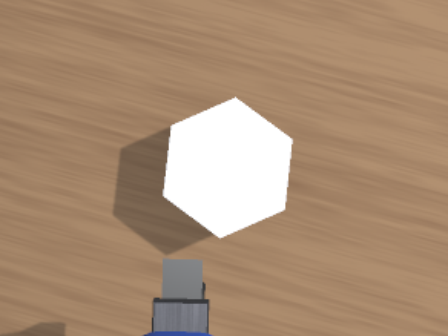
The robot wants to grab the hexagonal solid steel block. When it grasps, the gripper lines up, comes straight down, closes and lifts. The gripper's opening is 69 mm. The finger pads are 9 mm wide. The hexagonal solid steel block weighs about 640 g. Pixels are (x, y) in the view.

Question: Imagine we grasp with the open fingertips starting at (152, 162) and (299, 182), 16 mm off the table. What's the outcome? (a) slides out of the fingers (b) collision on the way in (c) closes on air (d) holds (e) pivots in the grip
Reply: d
